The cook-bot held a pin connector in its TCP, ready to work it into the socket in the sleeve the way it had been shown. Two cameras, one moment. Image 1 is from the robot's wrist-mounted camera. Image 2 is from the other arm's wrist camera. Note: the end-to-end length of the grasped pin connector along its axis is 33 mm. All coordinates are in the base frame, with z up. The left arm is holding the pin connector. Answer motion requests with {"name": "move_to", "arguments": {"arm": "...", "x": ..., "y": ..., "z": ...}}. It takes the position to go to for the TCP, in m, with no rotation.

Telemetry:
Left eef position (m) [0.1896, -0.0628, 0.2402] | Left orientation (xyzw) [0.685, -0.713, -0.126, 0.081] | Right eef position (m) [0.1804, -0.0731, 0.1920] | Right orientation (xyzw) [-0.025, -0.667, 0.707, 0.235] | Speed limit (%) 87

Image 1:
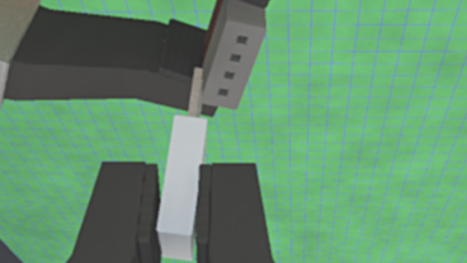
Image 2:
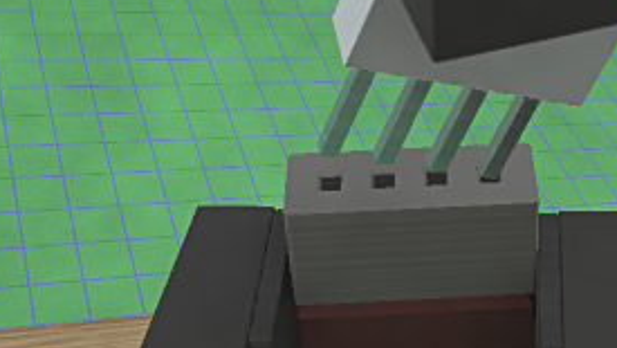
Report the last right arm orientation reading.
[-0.025, -0.667, 0.707, 0.235]
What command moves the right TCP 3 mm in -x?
{"name": "move_to", "arguments": {"arm": "right", "x": 0.1774, "y": -0.0731, "z": 0.1920}}
